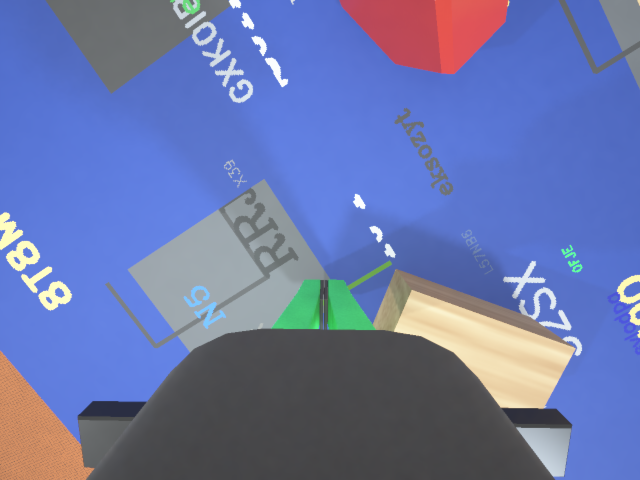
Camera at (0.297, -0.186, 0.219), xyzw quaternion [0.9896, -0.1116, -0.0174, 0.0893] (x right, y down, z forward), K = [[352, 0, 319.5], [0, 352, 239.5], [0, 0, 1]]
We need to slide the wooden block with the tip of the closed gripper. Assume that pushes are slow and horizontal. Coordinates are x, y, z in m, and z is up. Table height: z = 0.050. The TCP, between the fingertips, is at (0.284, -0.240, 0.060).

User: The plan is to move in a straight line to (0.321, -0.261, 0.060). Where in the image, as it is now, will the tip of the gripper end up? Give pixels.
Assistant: (408, 318)

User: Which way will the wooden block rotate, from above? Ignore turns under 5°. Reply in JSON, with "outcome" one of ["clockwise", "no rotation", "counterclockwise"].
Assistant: {"outcome": "no rotation"}

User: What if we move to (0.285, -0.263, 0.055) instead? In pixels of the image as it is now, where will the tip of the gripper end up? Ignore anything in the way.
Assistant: (336, 333)
